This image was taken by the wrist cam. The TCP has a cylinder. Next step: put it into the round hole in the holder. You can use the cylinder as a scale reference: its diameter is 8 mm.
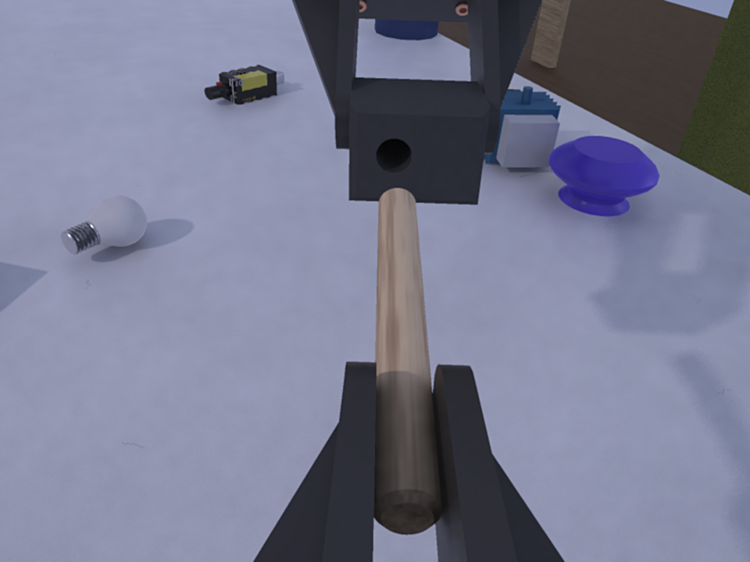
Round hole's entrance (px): (393, 155)
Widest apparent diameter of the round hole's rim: 36 px
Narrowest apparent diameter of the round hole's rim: 34 px
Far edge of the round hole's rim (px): (394, 172)
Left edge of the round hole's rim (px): (376, 156)
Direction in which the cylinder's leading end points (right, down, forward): [0.02, -0.57, 0.82]
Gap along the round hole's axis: 19.1 mm
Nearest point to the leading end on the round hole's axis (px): (394, 187)
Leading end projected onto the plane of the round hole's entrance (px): (395, 169)
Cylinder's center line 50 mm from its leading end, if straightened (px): (402, 346)
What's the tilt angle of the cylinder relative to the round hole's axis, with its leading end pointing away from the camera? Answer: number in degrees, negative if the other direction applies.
-3
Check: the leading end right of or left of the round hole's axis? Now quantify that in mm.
Right, 0.3 mm
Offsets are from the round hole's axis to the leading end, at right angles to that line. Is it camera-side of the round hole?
No.
